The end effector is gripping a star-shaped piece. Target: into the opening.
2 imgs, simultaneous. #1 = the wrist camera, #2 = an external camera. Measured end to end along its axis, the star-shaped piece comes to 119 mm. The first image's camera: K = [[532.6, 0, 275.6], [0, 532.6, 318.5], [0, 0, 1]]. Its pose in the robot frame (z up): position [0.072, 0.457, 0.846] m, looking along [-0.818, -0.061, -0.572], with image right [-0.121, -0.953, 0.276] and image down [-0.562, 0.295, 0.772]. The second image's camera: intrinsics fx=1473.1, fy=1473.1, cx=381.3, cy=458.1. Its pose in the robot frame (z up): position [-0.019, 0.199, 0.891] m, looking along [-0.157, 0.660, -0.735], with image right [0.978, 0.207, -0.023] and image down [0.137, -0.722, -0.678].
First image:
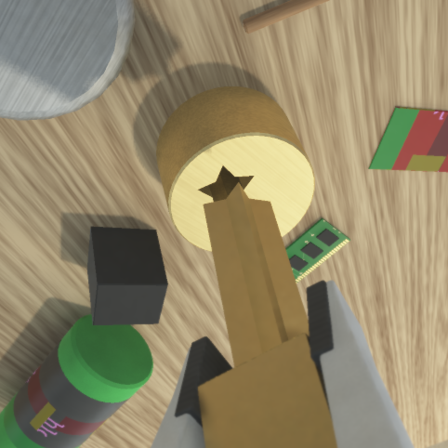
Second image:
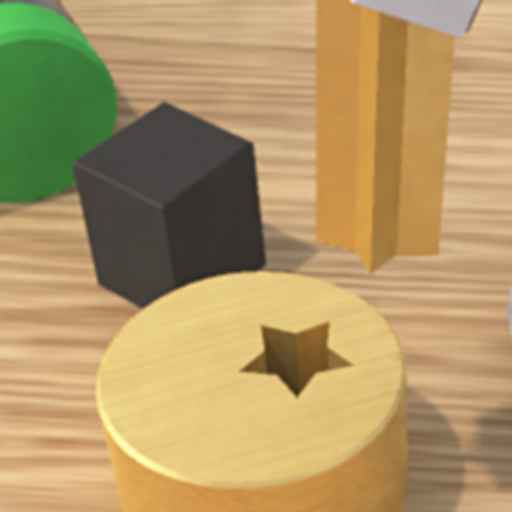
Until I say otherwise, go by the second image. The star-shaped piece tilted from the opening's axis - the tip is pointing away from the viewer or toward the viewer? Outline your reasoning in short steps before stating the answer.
If it were straight, the star-shaped piece would be seen about 51° from end-on
It's seen about 54° from end-on
Its tail end leans 54 - 51 = 3° away from the viewer, so its tip points toward the viewer
Answer: toward
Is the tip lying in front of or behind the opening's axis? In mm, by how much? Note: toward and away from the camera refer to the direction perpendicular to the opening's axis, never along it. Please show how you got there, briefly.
The second image: tip at (379,240), opening at (296,355)
The first image: tip at (236,209), opening at (227,190)
Let g be the gap along the axis, d the offset away from the second image's camera, and s the offset to the right in the second image
s ≈ 20.8 mm
In the second image it looks 23.5 mm out along the axis: 0.73 g + 0.68 d - 0.03 s = 23.5
In the first image it looks 0.6 mm across the axis (right is positive): -0.98 d - 0.2 s = 0.6
Solving: g = 37.6 mm, d = -4.9 mm
Answer: in front, 4.9 mm
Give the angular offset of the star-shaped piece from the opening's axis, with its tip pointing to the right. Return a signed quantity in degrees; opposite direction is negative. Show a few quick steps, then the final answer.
Tip at (379,240)
30 mm back along its center line: (384,120)
If it were straight, that would be at (376,125)
The difference has a component of 8.7 px to the right
At about 4.88 px/mm, that's 8.7 / 4.88 = 1.8 mm
Its tail end leans asin(1.8 / 30) = 3° that way, so its tip points to the left
Answer: -3
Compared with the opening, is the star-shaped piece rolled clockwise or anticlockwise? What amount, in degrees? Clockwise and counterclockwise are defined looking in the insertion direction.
clockwise, 11 degrees
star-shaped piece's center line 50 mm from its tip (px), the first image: (259,302)
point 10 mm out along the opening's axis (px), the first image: (232,203)
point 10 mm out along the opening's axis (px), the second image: (293,324)
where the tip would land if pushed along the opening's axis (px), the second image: (383,364)
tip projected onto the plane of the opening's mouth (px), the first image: (216,153)
